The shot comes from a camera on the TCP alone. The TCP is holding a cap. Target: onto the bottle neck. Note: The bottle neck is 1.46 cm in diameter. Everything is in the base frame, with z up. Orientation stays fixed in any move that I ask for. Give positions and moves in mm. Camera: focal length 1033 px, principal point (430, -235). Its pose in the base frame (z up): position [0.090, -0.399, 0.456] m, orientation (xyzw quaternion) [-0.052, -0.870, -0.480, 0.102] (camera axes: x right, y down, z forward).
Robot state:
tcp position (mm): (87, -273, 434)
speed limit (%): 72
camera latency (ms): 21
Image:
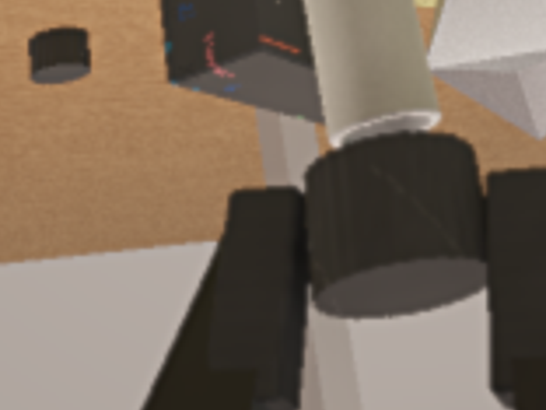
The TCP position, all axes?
(87, -273, 434)
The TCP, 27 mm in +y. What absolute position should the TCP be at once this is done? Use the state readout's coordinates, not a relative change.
(87, -246, 434)
